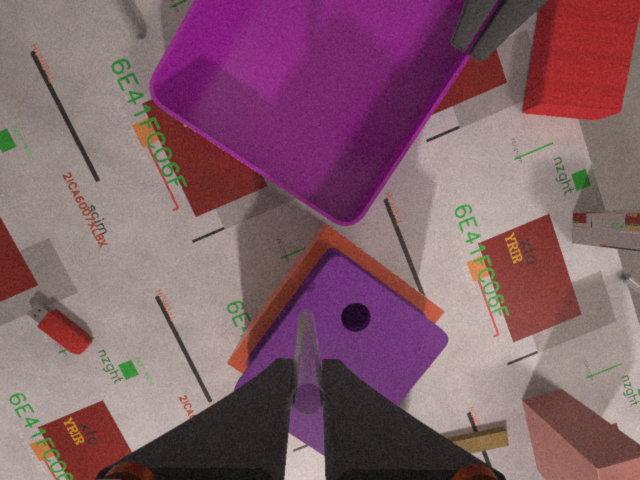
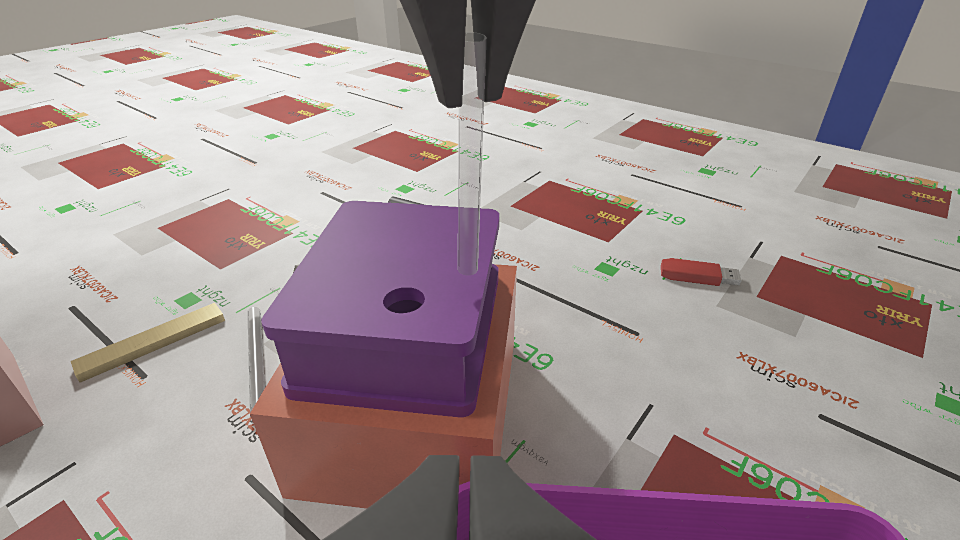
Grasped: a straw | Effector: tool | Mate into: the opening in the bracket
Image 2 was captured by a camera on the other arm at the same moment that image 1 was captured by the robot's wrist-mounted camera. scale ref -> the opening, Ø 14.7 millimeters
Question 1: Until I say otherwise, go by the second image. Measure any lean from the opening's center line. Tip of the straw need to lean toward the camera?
Yes
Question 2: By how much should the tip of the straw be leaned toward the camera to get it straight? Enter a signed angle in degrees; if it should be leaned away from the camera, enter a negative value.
7°
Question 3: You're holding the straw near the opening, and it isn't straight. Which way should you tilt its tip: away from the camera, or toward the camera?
toward
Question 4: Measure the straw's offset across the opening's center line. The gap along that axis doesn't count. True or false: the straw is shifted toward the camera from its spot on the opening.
False
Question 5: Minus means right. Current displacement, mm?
-23 mm
